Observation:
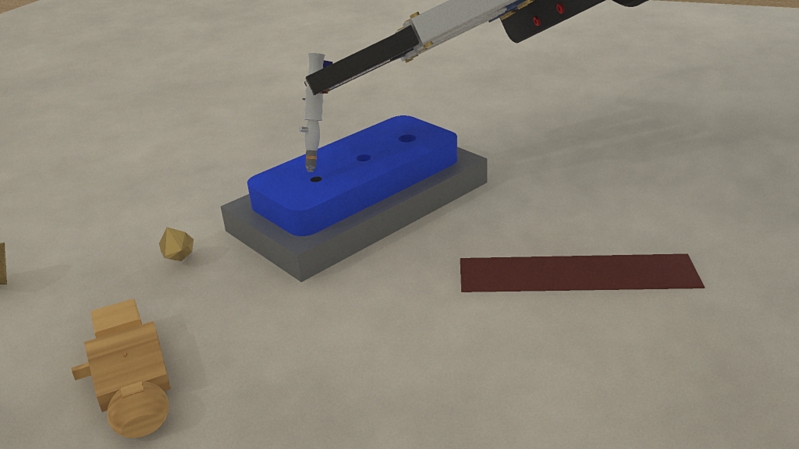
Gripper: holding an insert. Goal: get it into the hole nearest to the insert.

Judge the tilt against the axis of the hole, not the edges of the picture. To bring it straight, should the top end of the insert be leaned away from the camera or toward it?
Lean it 26.0 degrees toward the camera.
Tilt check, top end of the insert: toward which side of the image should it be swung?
Left
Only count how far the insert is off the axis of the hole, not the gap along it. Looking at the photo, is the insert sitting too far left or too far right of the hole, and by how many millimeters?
Too far left, 2.3 mm
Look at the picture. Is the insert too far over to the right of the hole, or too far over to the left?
left
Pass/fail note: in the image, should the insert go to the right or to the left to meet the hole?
To the right
